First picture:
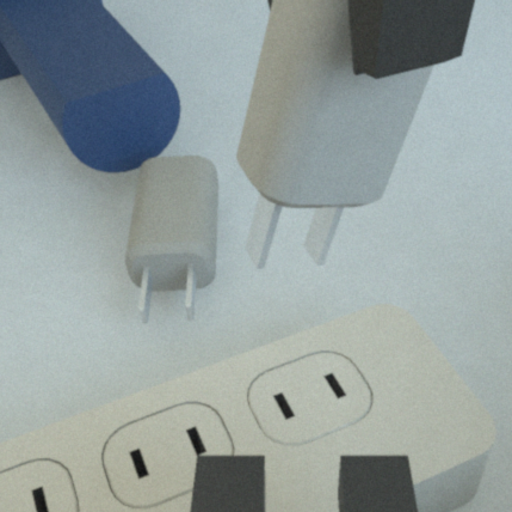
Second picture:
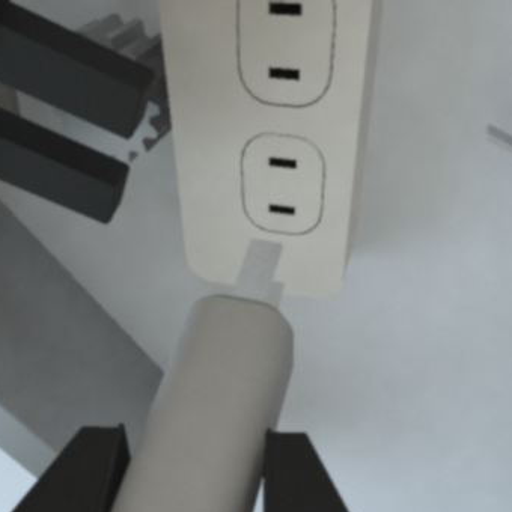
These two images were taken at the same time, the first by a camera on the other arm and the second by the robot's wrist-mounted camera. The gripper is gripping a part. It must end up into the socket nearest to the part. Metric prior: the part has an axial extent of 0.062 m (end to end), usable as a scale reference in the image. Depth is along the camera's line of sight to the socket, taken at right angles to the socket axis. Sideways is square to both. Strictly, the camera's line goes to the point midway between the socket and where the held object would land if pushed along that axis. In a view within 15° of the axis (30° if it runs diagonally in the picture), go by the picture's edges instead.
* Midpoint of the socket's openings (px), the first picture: [309, 395]
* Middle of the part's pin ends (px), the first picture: [284, 258]
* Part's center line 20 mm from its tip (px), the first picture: [312, 167]
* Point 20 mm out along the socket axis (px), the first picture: [309, 338]
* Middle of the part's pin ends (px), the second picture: [269, 262]
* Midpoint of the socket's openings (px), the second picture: [282, 187]
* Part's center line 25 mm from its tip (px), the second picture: [235, 366]
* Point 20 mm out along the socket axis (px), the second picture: [260, 225]
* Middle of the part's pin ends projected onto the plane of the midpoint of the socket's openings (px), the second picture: [309, 183]
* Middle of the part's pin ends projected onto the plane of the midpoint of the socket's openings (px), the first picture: [289, 376]

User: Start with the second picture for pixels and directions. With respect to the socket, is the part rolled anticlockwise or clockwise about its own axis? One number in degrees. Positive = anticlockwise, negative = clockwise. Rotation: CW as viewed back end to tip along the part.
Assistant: -2

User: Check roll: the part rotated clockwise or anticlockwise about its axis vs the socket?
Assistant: Clockwise

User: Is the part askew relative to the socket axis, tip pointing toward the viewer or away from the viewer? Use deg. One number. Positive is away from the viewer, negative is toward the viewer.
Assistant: -16

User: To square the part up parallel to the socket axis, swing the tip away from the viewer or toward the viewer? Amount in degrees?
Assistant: 16° away

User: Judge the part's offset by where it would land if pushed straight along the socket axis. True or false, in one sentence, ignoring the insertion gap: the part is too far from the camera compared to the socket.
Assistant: False, it is not too far from the camera.

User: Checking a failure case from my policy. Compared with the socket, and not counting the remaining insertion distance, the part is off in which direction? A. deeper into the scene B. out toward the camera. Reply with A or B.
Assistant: B
